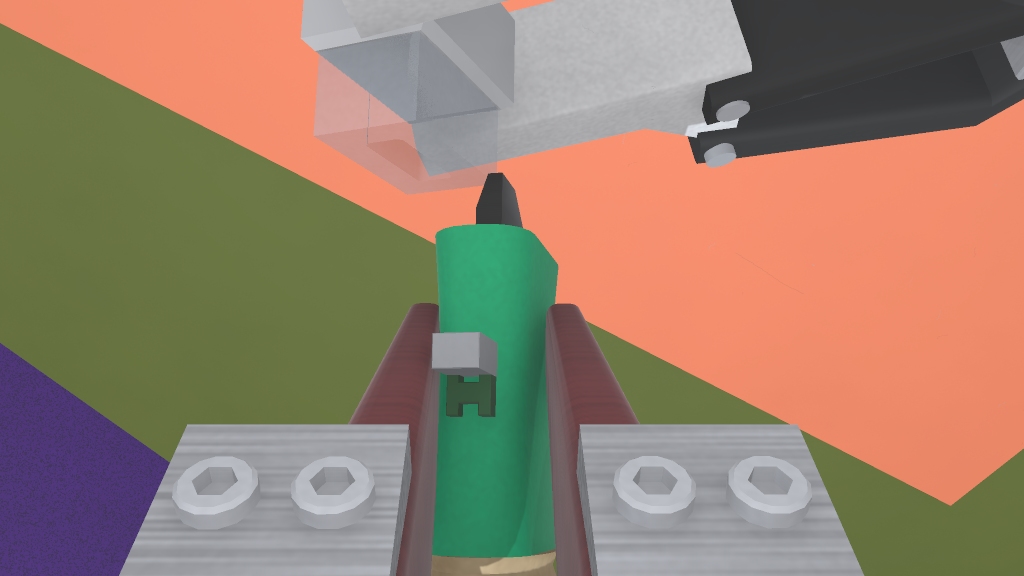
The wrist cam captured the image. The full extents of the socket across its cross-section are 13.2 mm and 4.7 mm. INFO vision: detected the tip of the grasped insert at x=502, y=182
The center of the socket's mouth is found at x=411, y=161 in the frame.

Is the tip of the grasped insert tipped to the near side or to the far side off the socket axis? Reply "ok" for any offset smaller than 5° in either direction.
ok
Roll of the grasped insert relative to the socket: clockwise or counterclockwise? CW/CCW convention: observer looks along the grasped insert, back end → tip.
clockwise
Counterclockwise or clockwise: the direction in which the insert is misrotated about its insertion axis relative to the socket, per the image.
clockwise
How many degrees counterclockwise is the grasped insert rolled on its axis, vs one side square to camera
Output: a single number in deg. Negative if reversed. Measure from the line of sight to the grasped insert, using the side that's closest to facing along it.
+15
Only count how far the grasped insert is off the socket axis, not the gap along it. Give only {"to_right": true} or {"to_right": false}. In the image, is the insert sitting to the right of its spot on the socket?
{"to_right": true}
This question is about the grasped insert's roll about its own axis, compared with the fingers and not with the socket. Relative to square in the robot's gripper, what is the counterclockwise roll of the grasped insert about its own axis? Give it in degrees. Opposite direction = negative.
+15
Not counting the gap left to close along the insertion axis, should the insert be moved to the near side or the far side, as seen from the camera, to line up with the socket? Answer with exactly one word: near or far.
near
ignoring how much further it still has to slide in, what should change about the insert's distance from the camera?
make it closer
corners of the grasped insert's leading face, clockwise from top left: x=488, y=173, x=502, y=172, x=515, y=190, x=501, y=191
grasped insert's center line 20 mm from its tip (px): x=498, y=342
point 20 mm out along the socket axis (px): x=403, y=330
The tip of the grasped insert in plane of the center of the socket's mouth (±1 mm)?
yes
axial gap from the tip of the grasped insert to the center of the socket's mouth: 0.1 mm
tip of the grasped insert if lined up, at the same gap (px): x=411, y=162
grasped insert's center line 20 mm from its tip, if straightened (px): x=498, y=342
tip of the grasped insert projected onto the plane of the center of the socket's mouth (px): x=502, y=180
